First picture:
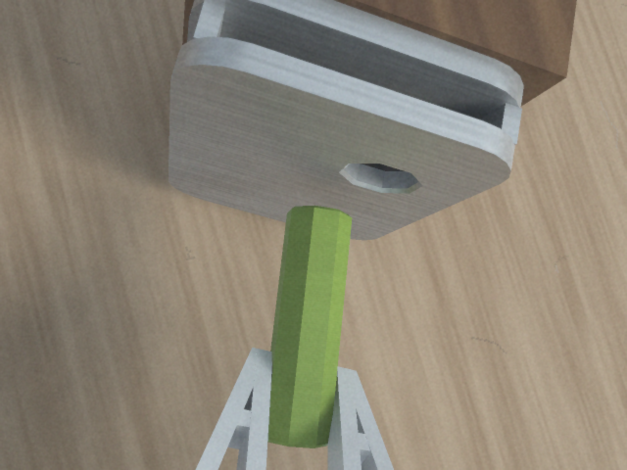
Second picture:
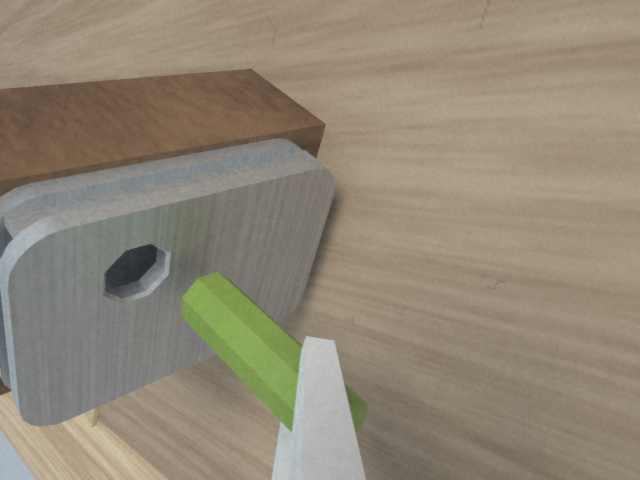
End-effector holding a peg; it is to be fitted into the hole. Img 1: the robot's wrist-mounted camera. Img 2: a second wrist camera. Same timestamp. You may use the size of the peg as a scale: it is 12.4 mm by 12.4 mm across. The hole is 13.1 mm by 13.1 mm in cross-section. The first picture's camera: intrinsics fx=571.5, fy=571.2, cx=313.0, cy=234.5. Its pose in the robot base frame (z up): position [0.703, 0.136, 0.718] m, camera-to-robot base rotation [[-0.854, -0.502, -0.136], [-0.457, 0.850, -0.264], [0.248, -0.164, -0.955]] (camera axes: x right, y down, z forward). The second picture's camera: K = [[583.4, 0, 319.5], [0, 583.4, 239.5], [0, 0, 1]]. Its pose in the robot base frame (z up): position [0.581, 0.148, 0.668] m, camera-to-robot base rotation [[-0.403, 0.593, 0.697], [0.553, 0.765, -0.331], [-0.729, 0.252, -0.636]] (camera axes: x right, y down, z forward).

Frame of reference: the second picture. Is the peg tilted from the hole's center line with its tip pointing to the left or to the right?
left
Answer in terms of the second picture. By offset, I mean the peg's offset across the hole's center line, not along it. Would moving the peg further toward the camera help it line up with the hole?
Yes
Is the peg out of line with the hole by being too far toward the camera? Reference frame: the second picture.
No
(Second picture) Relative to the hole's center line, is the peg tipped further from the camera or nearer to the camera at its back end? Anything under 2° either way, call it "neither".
nearer
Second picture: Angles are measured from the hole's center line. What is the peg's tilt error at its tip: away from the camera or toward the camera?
The tip is off by 5° away from the camera.
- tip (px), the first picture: [319, 212]
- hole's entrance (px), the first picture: [380, 179]
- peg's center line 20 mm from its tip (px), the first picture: [308, 311]
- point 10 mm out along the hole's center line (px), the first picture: [370, 230]
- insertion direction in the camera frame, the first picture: [0.21, -0.95, 0.22]
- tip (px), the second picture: [204, 296]
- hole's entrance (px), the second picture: [138, 273]
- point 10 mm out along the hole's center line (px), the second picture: [162, 304]
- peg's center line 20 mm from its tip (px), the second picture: [259, 349]
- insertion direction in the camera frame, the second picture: [-0.64, -0.58, 0.50]
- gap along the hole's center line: 5.8 mm
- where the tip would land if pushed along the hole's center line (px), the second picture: [190, 279]
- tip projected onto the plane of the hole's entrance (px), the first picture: [325, 186]
